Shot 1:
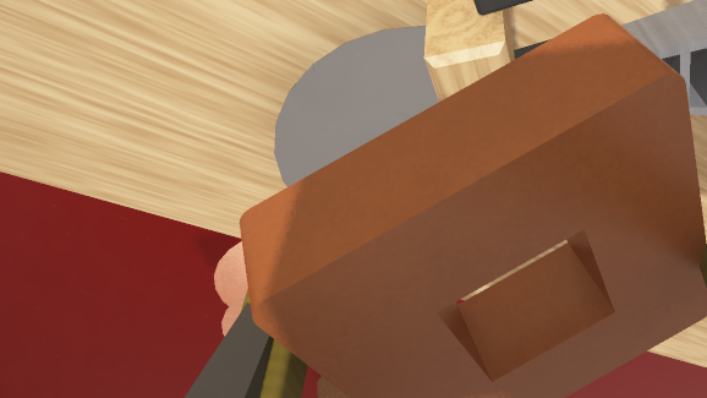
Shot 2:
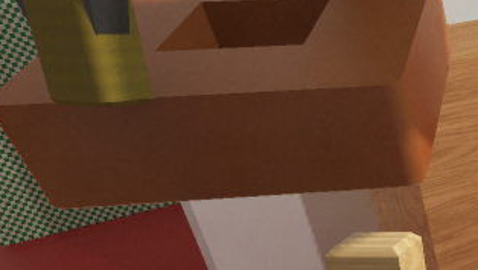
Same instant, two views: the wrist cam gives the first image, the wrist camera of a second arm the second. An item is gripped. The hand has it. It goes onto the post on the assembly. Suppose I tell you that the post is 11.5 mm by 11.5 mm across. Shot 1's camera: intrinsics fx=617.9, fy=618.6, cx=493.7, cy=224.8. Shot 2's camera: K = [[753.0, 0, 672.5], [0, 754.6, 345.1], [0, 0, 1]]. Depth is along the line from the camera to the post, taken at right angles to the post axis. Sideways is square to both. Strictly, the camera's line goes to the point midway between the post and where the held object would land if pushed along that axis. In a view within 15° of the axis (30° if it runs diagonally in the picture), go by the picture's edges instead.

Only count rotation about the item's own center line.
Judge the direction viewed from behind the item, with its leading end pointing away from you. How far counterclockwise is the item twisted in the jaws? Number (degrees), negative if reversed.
17.6

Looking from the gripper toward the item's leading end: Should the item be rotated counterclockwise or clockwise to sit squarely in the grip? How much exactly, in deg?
clockwise, 17.6°

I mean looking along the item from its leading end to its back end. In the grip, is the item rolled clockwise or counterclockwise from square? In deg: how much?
clockwise, 17.6°
